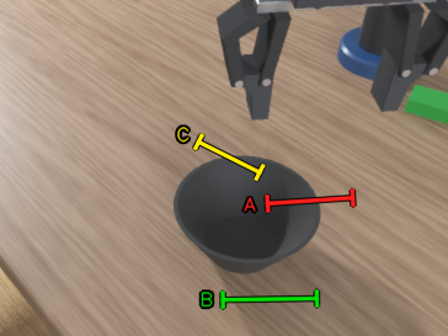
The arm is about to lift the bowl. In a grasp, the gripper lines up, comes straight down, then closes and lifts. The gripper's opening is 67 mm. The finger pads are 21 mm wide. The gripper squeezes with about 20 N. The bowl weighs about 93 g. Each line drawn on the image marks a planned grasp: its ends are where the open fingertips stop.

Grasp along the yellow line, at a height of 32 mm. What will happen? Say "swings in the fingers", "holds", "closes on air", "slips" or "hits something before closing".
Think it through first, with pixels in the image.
Open fingertips: (198, 141) and (259, 172)
Way in: a finger hits the bowl at (273, 161).
Answer: hits something before closing
